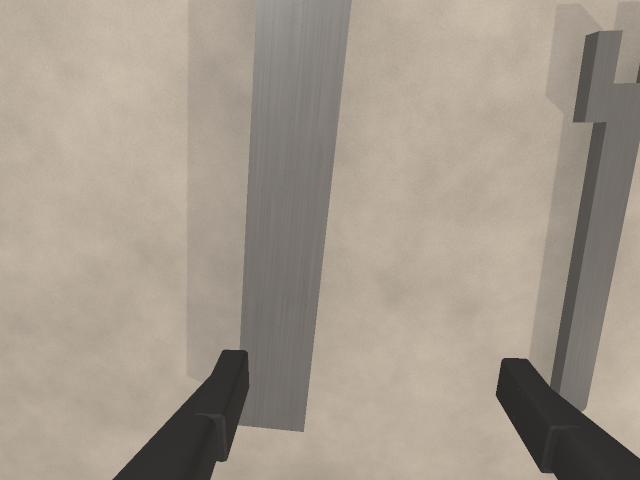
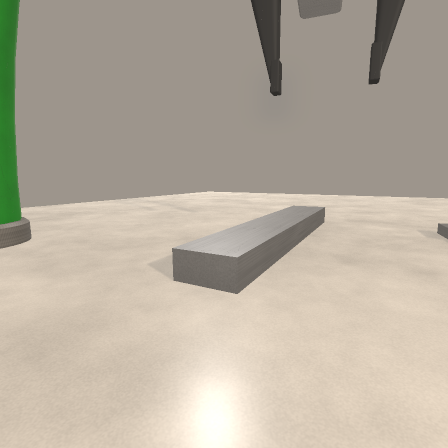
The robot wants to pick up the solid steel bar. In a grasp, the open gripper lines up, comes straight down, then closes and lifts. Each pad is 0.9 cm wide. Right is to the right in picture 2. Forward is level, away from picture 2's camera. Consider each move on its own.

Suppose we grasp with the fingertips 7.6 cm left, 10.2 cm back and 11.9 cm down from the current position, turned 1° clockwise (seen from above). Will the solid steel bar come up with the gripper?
No

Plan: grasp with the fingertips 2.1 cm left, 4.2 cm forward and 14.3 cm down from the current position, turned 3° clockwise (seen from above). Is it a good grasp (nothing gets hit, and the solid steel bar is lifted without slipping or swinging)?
No
